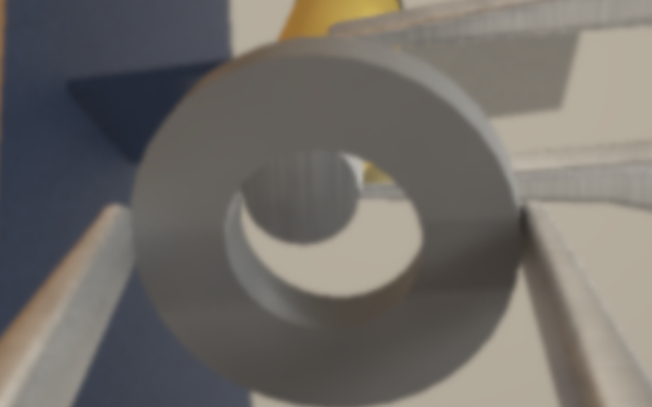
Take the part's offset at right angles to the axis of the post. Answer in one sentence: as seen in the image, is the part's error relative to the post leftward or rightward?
Its error is rightward.
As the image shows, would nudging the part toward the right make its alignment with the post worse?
Yes
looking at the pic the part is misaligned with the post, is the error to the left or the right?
to the right
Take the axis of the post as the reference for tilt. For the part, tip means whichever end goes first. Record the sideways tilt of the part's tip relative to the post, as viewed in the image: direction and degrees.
Right, 3.4°
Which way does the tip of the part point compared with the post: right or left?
Right
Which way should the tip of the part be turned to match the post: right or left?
Left
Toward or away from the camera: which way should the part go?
Away from the camera
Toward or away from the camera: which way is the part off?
Toward the camera
